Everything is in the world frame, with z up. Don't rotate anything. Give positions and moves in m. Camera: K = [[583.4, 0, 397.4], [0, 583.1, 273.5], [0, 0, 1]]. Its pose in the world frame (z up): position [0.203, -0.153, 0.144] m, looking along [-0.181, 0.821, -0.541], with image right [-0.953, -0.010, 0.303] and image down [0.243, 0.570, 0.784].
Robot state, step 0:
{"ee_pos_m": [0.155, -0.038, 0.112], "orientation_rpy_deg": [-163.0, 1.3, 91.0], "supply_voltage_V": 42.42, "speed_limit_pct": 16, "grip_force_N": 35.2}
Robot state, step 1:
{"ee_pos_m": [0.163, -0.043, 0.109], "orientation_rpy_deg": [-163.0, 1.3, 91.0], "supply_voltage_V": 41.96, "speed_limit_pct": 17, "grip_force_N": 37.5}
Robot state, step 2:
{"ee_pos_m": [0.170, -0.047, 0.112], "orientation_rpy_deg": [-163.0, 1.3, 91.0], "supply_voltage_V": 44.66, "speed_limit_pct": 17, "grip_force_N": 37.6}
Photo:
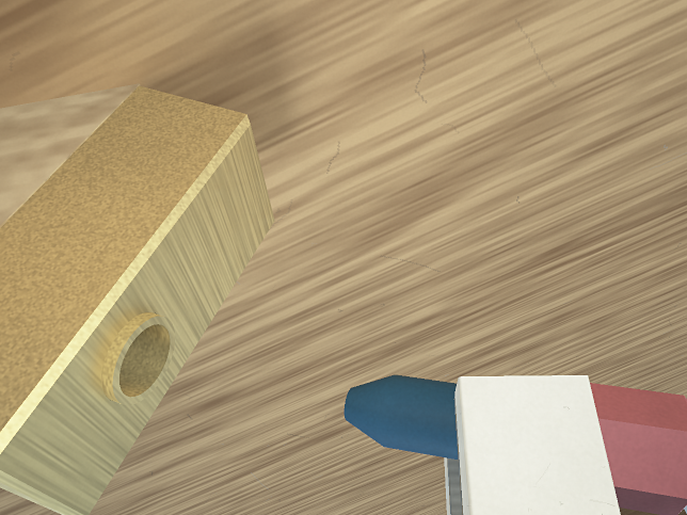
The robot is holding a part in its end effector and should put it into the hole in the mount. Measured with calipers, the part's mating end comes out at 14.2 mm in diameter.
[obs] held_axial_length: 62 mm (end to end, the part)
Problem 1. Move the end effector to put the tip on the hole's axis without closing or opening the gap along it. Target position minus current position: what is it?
[0.005, -0.008, 0.007]
